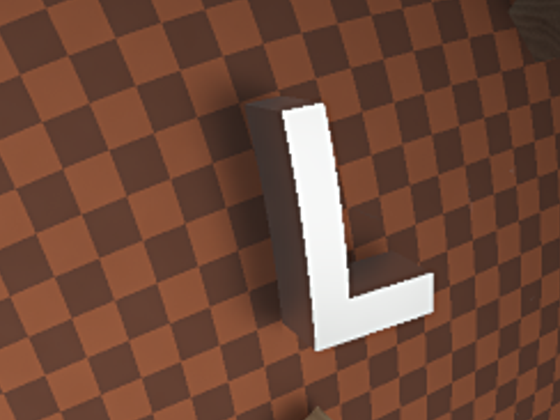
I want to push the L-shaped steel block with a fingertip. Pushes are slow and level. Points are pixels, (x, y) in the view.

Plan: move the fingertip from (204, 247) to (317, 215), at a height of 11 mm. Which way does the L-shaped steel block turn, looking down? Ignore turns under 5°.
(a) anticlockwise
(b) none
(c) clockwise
c
